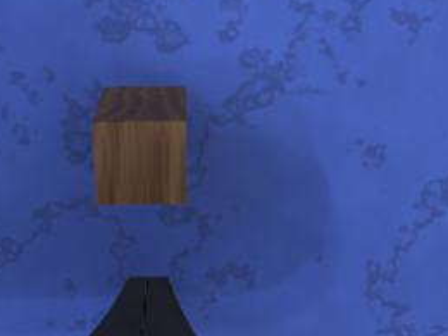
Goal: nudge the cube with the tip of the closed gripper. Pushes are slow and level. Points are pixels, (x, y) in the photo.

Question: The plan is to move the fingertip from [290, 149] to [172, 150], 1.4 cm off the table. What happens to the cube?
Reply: It slides along with almost no turn.
